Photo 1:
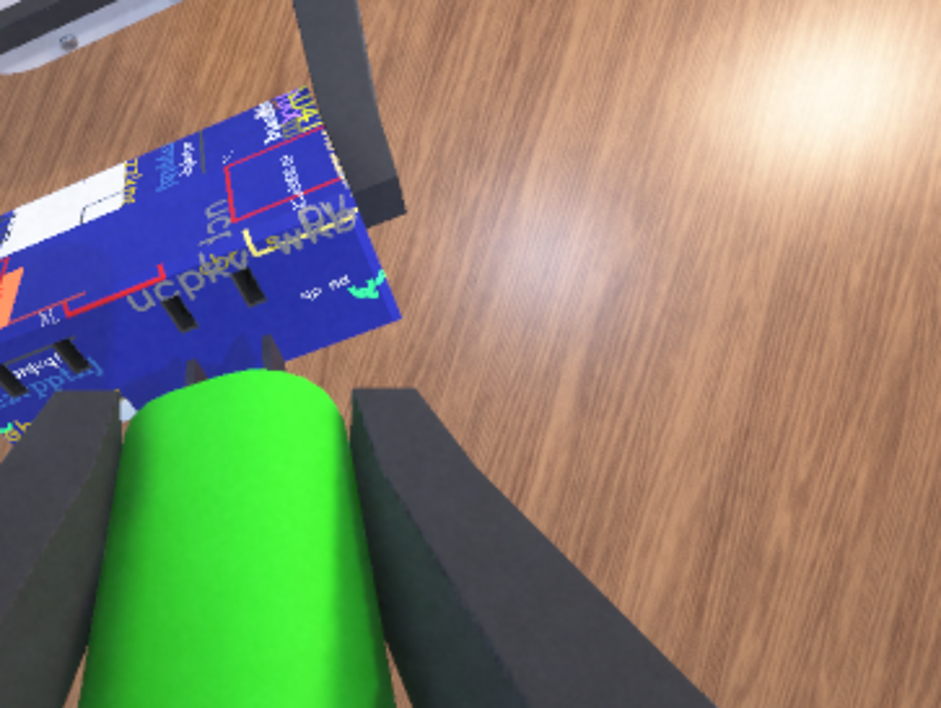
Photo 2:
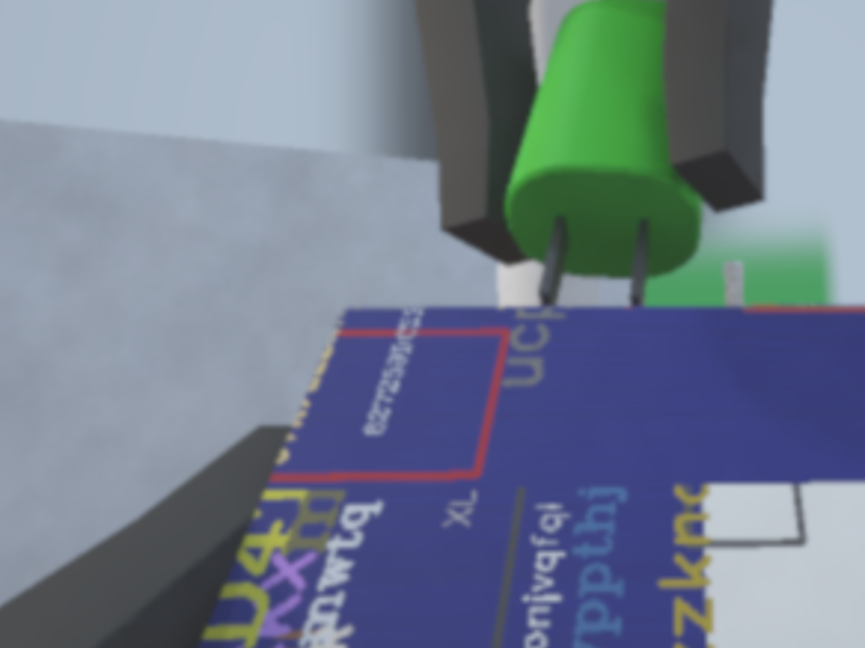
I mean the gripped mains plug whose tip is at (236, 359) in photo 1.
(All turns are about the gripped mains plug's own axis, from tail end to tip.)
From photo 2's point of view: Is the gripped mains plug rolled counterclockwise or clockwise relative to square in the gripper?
clockwise
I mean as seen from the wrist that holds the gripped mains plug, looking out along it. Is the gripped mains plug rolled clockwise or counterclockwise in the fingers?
counterclockwise
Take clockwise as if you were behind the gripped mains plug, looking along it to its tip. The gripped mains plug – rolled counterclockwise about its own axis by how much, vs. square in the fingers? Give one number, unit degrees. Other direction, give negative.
+23
